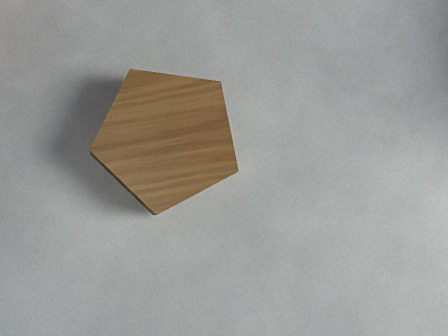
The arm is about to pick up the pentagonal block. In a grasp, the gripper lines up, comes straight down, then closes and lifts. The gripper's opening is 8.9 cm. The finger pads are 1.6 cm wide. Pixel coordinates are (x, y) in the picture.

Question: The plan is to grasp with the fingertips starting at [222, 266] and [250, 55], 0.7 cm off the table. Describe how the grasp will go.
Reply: A finger catches its edge, and pushes it aside.
